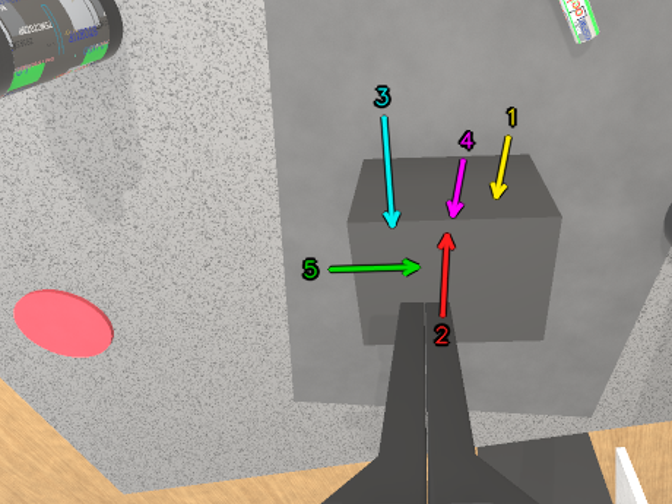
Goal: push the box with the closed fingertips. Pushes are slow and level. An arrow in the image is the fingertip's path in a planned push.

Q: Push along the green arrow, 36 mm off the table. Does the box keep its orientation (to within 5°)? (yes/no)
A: no
